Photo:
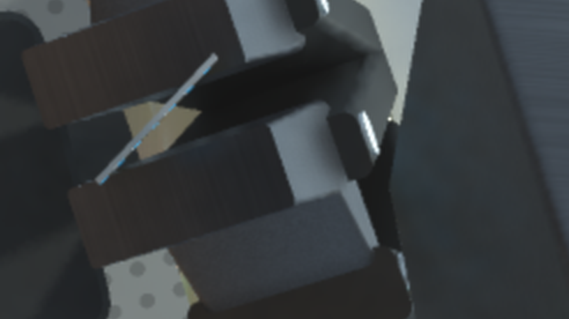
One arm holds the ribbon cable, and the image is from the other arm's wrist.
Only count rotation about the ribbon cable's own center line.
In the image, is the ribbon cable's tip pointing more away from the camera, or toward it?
Toward
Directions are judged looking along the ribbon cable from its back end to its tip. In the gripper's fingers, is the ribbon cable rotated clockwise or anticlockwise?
Clockwise
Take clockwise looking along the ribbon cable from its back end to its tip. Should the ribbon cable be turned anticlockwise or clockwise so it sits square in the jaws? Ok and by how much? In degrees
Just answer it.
Anticlockwise, 28.1°
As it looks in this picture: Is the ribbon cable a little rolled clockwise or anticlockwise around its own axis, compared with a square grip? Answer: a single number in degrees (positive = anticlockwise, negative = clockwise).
28.1
